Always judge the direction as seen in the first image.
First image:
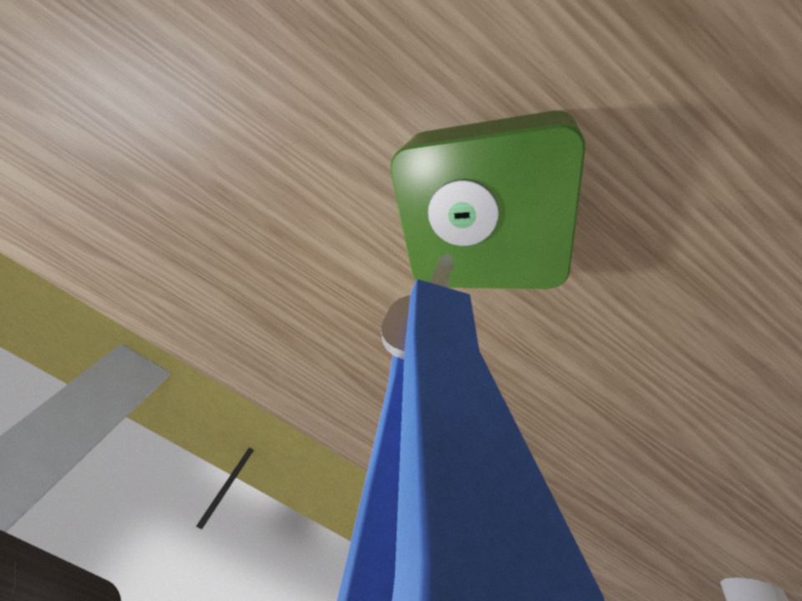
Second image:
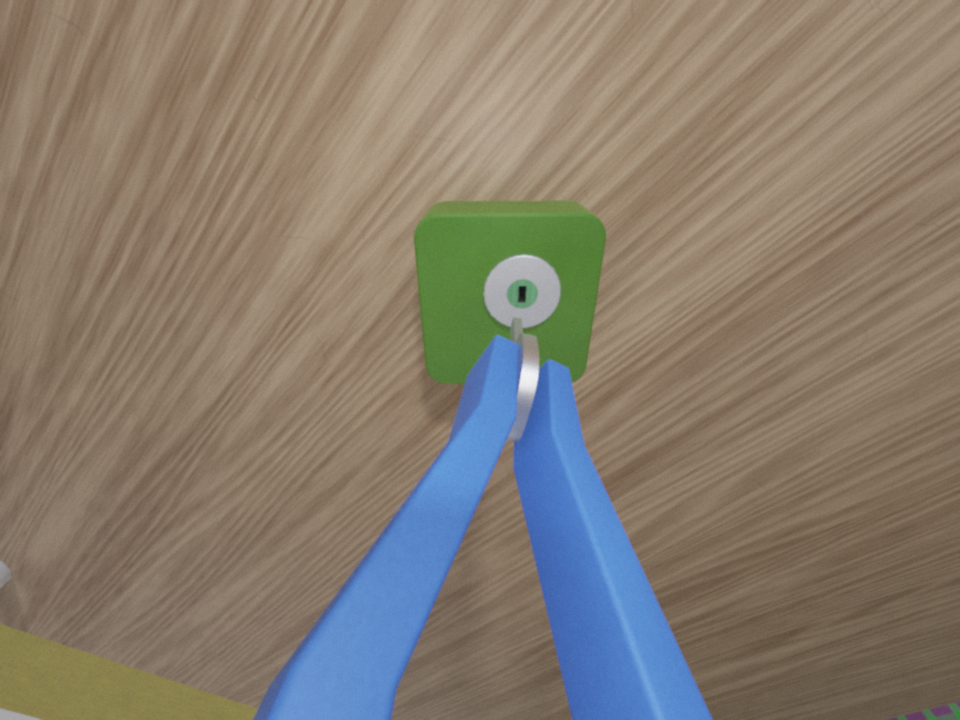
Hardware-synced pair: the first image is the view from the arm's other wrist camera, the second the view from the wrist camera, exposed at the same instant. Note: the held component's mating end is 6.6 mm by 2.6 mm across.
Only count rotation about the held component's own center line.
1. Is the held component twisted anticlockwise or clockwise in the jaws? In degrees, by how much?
Anticlockwise, 17.1 deg
